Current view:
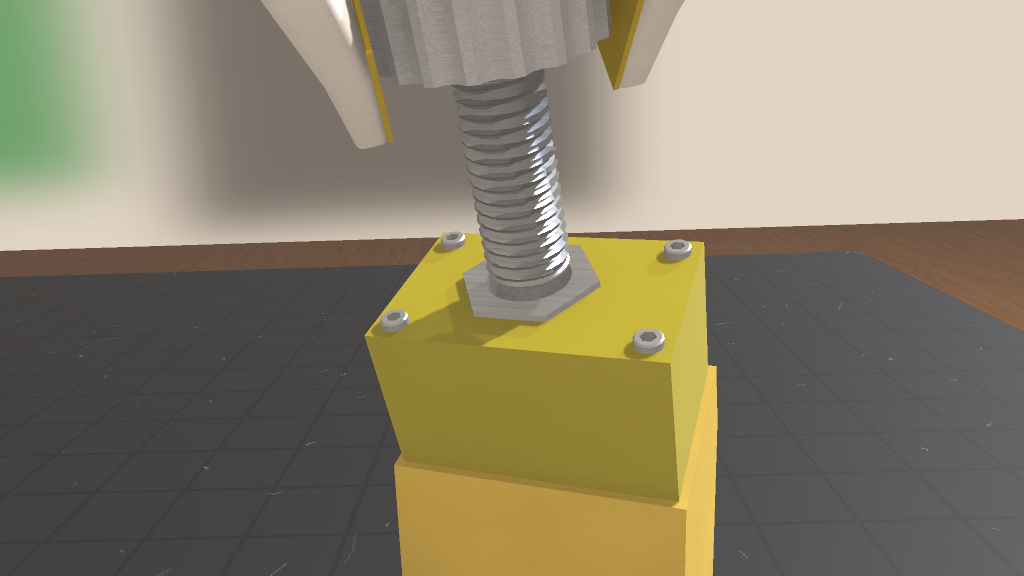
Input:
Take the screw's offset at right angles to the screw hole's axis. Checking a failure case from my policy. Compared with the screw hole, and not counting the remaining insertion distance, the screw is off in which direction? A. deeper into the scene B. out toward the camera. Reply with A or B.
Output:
B
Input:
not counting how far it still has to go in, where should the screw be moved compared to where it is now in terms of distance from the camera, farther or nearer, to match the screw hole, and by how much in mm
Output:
farther, 3.8 mm
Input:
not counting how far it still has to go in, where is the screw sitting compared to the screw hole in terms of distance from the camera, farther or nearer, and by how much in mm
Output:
nearer, 3.8 mm
